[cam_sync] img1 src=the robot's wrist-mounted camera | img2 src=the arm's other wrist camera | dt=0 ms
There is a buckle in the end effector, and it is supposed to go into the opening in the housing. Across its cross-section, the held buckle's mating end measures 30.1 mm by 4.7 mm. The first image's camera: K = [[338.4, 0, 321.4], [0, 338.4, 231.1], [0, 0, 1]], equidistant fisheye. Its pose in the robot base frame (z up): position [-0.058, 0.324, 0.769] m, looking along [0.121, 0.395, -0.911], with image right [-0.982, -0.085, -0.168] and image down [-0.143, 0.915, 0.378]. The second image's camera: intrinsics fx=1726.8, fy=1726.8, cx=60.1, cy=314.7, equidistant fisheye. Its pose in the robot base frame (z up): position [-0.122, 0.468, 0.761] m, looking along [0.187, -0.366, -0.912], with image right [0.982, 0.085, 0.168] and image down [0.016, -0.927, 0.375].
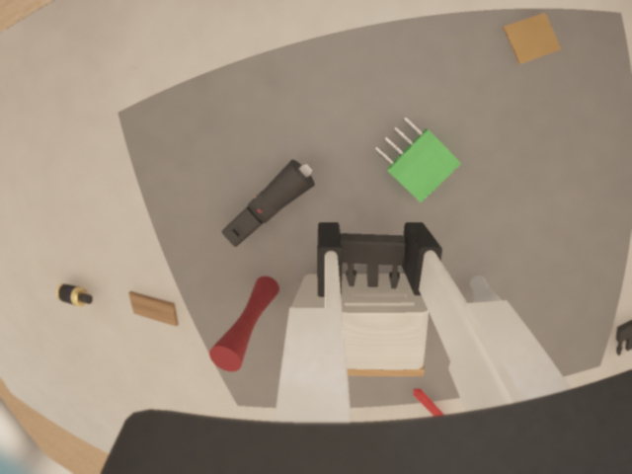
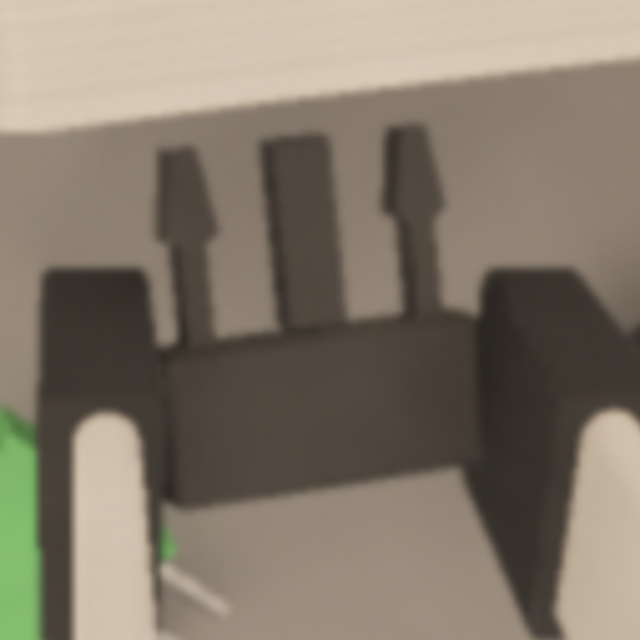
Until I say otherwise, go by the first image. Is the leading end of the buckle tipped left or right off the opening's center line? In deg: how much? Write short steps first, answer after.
Leading end at (372, 284)
30 mm back along its center line: (372, 245)
If it were straight, that would be at (371, 236)
The difference has a component of 1.0 px right
At about 1.92 px/mm, that's 1.0 / 1.92 = 0.5 mm
Its rear end leans asin(0.5 / 30) = 1° that way, so its leading end points left
Answer: 1° left

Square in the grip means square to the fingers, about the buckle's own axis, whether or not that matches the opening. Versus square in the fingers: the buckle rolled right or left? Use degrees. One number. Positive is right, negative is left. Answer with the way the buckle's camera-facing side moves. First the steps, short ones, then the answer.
Across its leading end, its midline runs from (349, 283) to (396, 285)
Square in the fingers, that would run from (349, 286) to (396, 282)
So it's rolled about 11° left
Answer: -11

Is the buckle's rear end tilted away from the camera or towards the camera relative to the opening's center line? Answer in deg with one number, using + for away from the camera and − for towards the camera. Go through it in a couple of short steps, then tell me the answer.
If it were straight, the buckle would be seen about 59° from end-on
It's seen about 41° from end-on
Its rear end leans 59 - 41 = 18° towards the camera, so its leading end points away from the camera
Answer: -18

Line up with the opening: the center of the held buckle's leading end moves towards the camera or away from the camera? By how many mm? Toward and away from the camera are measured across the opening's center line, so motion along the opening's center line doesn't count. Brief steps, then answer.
The first image: leading end at (372, 284), opening at (379, 296)
The second image: leading end at (293, 135), opening at (257, 77)
Let g be the gap along the axis, d the offset away from the first image's camera, and s the offset to the right in the first image
s ≈ -3.8 mm
In the first image it looks 6.8 mm out along the axis: 0.84 g + 0.55 d + 0.01 s = 6.8
In the second image it looks 6.0 mm out along the axis: 0.96 g - 0.26 d + 0.06 s = 6.0
Solving: g = 7.0 mm, d = 1.8 mm
Answer: 1.8 mm towards
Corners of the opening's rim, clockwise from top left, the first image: (353, 293), (406, 293), (406, 298), (352, 299)
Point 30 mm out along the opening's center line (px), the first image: (378, 249)
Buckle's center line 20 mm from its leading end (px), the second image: (312, 335)
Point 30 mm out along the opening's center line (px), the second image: (271, 359)
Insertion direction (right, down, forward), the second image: [-0.09, -0.92, -0.39]
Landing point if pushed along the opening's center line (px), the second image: (290, 68)
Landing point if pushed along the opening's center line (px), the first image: (373, 294)
